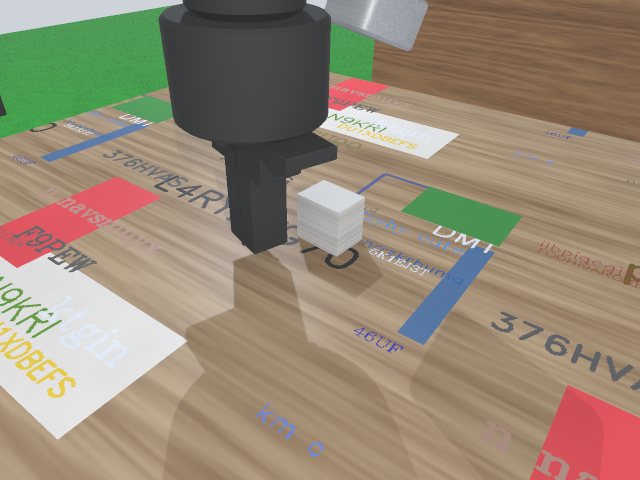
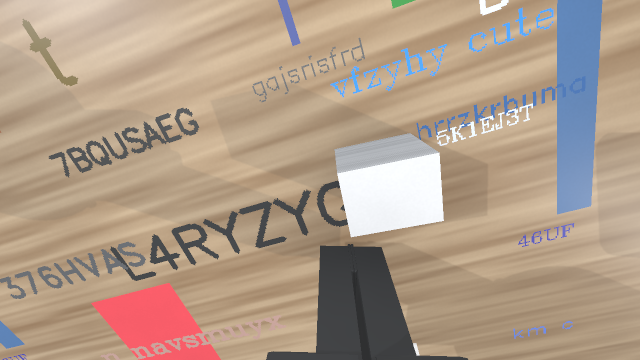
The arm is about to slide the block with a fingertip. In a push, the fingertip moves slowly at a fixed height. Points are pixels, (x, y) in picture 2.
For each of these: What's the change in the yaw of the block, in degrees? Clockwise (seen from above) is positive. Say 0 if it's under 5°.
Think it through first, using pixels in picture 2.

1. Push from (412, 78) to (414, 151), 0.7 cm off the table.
Center of mass: (382, 180)
Looking along the push, its line passes 1.2 cm left of the center of mass.
Pushing on the left turns it clockwise.
Answer: 20
